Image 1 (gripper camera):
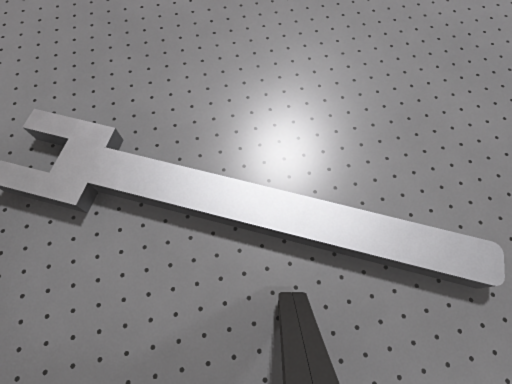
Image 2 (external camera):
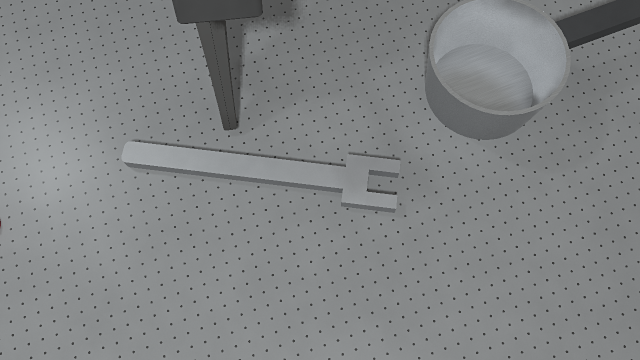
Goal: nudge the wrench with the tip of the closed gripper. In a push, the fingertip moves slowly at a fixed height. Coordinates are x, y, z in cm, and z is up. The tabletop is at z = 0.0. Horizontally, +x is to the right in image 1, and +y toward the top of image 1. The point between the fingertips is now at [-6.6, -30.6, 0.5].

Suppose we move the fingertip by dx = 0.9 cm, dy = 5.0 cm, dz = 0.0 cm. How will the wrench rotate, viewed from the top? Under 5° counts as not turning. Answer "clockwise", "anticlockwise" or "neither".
anticlockwise
